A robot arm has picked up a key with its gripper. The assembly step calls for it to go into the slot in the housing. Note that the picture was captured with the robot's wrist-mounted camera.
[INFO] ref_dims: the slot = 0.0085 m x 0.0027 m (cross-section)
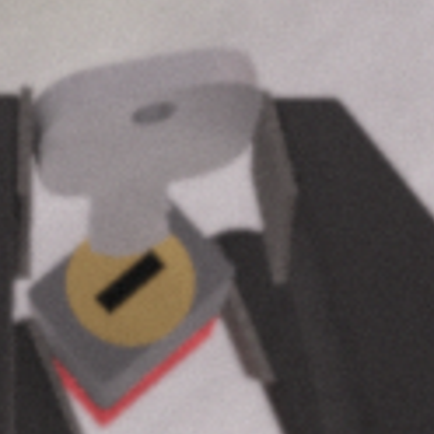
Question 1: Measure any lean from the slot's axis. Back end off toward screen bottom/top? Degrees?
Toward screen top, 7.5°

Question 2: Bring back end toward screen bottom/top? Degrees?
Toward screen bottom, 7.5°

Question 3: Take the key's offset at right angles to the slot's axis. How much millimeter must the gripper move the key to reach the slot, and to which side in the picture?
1 mm to the right

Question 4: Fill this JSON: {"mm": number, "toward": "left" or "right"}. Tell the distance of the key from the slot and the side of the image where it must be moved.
{"mm": 1, "toward": "right"}

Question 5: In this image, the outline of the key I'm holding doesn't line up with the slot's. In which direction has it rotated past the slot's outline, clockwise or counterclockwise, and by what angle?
Clockwise, 28.8°.

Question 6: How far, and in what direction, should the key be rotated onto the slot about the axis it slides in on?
28.8 degrees counterclockwise

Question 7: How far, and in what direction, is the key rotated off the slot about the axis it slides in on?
28.8 degrees clockwise

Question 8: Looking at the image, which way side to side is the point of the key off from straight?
Left

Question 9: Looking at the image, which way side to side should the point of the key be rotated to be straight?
Right

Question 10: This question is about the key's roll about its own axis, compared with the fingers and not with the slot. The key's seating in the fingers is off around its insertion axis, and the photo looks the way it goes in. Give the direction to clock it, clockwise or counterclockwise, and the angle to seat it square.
clockwise, 11.8°

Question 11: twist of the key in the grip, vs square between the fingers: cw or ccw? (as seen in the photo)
ccw

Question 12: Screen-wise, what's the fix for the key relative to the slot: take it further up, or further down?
Take it further down on the screen.
